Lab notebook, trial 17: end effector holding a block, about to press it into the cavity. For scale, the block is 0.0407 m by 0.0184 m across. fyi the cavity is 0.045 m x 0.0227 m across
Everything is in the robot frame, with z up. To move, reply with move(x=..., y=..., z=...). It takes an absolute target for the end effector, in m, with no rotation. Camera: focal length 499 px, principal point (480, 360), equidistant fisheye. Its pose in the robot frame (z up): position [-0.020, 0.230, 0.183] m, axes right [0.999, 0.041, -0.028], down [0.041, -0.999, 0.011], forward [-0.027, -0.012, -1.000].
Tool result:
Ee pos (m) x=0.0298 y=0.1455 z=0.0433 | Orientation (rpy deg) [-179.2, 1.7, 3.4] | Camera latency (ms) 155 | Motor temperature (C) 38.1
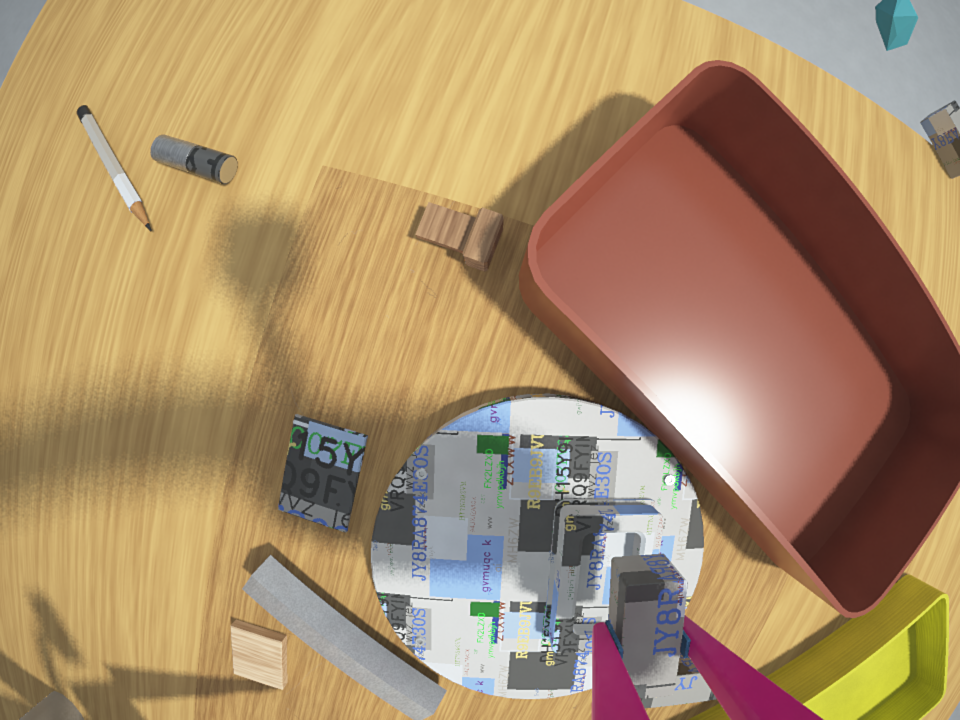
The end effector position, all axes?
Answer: x=0.0298 y=0.1455 z=0.0433
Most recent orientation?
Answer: [-179.2, 1.7, 3.4]
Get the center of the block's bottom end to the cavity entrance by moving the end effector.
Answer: move(x=0.0259, y=0.1421, z=0.0186)
